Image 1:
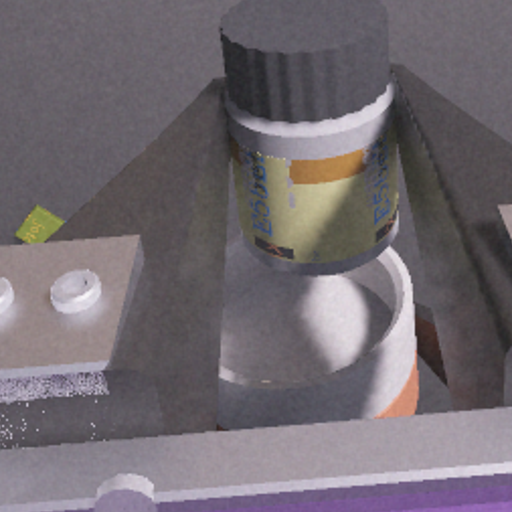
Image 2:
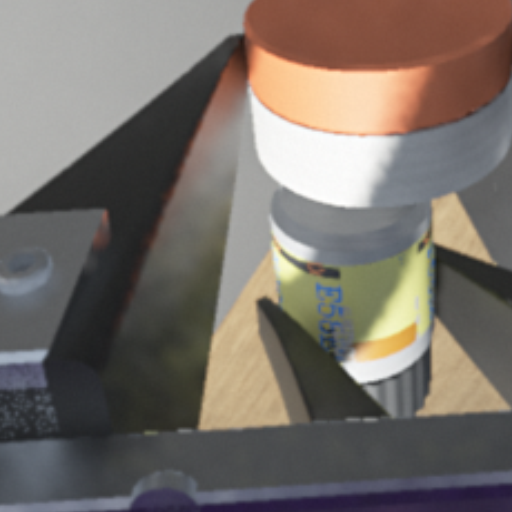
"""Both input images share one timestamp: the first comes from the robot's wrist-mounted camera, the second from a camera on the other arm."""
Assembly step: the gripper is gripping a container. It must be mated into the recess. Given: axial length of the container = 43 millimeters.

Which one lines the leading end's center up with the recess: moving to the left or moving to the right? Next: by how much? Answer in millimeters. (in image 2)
right, 7 mm

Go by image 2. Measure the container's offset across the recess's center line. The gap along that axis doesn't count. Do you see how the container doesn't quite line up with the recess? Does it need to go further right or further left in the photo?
It needs to go further right.

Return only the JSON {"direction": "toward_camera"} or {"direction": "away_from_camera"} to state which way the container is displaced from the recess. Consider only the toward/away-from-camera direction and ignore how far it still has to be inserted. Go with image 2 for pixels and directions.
{"direction": "toward_camera"}

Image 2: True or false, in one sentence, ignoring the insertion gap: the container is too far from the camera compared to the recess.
False, it is not too far from the camera.

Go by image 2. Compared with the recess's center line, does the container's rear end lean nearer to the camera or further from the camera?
nearer
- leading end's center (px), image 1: x=320, y=229
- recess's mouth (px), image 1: x=293, y=293
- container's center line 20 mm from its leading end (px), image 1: x=312, y=137
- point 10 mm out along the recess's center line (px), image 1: x=287, y=250
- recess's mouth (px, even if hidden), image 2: x=384, y=127
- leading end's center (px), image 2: x=350, y=190
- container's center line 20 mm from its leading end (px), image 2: x=356, y=282
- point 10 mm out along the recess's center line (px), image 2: x=387, y=175
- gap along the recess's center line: 12 mm
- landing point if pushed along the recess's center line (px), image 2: x=346, y=133
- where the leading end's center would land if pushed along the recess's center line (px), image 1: x=325, y=281
